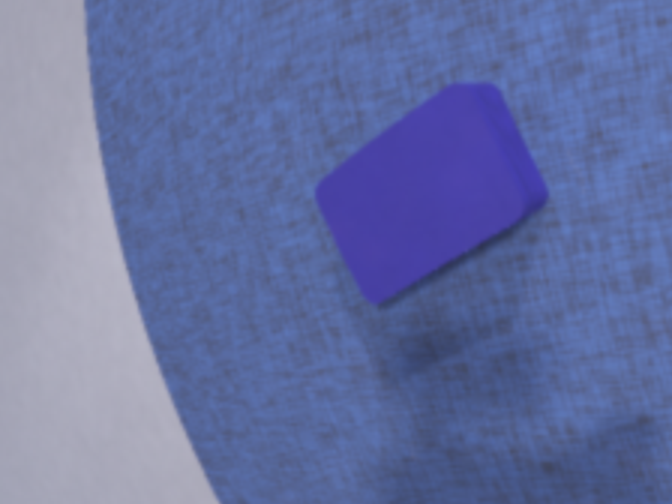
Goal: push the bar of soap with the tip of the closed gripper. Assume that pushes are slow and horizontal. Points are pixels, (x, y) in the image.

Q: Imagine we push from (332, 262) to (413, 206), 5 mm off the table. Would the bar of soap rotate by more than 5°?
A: No
